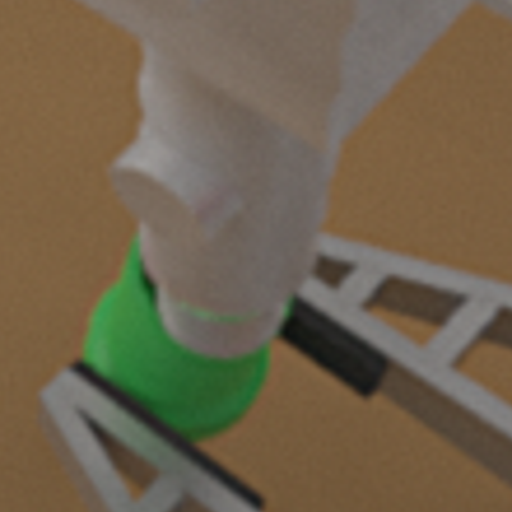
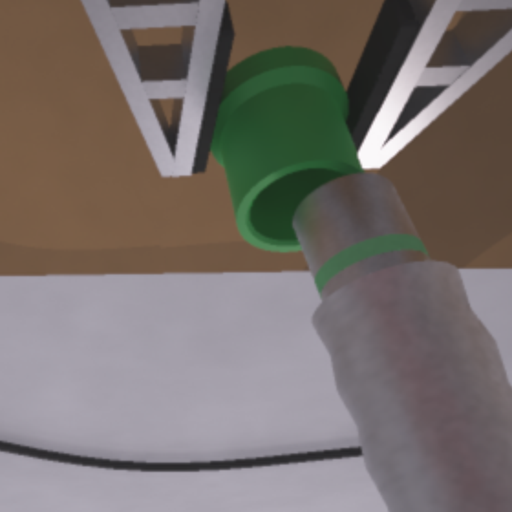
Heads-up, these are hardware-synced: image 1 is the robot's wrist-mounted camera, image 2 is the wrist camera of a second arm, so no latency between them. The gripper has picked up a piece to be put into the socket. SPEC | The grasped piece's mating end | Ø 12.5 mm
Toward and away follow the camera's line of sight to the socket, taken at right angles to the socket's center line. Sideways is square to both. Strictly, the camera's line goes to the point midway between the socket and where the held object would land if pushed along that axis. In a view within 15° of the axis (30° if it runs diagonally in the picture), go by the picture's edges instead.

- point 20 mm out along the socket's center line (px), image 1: (252, 177)
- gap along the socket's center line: 2.7 mm
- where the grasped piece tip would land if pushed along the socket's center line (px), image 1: (215, 315)
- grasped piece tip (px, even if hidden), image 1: (220, 304)
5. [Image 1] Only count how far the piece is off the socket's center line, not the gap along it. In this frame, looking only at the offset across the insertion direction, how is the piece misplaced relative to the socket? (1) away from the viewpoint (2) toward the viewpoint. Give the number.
2
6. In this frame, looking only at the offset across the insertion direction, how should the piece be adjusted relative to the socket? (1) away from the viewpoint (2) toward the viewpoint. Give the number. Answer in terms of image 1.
1
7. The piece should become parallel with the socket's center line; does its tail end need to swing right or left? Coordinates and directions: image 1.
right
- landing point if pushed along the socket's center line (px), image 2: (335, 190)
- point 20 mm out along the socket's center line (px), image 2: (338, 331)
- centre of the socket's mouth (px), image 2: (301, 209)
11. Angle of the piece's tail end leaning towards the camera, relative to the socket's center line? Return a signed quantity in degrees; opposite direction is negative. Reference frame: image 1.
5
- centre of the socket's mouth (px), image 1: (209, 274)
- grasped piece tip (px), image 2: (340, 204)
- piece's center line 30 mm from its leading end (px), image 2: (437, 423)
